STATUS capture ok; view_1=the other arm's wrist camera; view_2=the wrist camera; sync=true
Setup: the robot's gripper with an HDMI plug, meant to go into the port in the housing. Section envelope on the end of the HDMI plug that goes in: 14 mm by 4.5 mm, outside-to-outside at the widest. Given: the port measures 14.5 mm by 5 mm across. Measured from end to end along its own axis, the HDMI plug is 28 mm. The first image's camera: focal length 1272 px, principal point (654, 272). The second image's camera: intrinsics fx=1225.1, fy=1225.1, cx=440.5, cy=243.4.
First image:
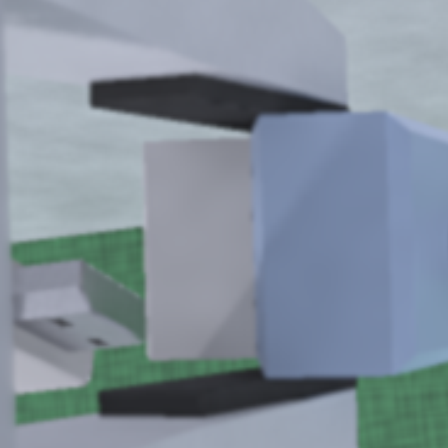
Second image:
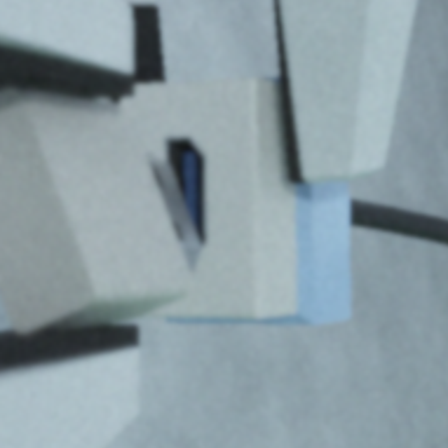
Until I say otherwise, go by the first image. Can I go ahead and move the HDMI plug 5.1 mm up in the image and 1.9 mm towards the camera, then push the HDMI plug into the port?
No. Swing the HDMI plug's back end 5 degrees up in the image, pivoting on its leading end. Roll it 22 degrees clockwise, as seen from its back end. Then make that move, and guide it straight in.
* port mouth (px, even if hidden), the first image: (220, 252)
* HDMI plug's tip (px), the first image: (122, 306)
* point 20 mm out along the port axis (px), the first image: (28, 257)
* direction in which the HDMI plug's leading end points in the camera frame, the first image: [0.98, -0.12, -0.14]
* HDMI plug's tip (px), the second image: (169, 213)
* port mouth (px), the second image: (186, 199)
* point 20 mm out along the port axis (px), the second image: (80, 194)
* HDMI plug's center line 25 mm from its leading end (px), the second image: (34, 210)
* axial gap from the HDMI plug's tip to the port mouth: 11.4 mm
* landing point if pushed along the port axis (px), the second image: (223, 214)
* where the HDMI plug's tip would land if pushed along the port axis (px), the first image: (230, 303)
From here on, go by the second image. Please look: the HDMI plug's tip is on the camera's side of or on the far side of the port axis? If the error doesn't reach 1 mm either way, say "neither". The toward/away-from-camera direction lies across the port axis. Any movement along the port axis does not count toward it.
camera's side
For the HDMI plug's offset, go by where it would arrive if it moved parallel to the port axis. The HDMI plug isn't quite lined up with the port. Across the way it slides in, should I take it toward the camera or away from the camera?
away
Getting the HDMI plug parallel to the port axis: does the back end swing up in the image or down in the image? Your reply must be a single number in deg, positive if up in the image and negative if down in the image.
0
